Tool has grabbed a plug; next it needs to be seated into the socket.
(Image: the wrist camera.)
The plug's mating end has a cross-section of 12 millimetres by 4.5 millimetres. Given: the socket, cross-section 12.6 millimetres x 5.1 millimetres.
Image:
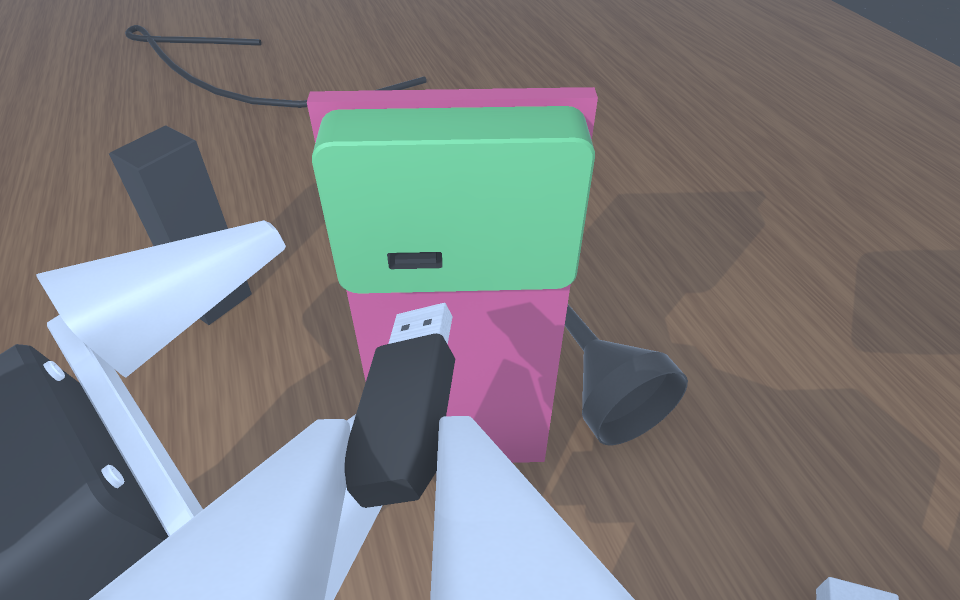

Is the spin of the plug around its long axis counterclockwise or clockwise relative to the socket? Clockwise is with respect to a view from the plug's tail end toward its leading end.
counterclockwise

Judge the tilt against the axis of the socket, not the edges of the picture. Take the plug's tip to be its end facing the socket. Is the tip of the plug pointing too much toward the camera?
No

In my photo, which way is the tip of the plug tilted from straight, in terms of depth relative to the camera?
Away from the camera

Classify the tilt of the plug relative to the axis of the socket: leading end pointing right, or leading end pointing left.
right

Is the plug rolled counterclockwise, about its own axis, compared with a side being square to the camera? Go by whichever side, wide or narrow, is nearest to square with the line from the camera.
yes

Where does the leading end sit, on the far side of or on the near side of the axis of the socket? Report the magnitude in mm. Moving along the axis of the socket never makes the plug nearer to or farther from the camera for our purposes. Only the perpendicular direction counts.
far side, 4 mm

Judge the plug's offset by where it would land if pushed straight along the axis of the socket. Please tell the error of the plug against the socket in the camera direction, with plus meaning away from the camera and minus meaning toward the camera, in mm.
+4 mm

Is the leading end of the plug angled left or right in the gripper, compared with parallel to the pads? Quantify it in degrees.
right, 7°

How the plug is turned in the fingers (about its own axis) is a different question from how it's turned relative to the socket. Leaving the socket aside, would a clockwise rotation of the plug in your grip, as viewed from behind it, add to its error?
No

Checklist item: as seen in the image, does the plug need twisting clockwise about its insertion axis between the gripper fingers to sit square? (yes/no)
Yes
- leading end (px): (424, 315)
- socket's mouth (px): (415, 260)
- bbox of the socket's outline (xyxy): [386, 251, 442, 269]
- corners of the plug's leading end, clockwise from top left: (396, 313), (445, 301), (453, 316), (404, 327)
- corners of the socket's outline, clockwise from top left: (386, 252), (441, 251), (442, 268), (389, 269)
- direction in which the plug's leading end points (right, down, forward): [0.09, -0.64, 0.76]
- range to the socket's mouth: 14.8 cm
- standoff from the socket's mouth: 13 mm
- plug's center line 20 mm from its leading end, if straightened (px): (422, 387)
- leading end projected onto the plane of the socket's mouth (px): (426, 274)
